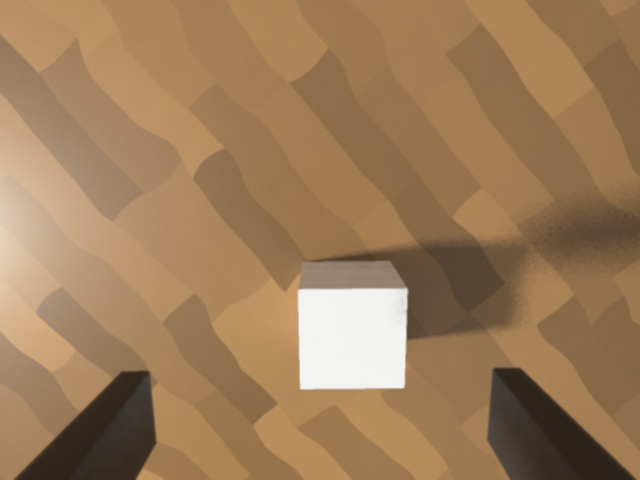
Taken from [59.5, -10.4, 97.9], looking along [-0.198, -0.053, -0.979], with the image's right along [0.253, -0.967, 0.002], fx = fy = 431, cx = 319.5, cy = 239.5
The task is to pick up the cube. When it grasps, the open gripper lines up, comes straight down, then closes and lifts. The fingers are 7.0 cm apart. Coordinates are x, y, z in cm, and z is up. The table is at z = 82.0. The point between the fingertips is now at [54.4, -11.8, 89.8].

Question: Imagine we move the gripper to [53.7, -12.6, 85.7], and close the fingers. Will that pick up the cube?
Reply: No

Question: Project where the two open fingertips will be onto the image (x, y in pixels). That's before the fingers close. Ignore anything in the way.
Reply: [228, 354] and [457, 352]
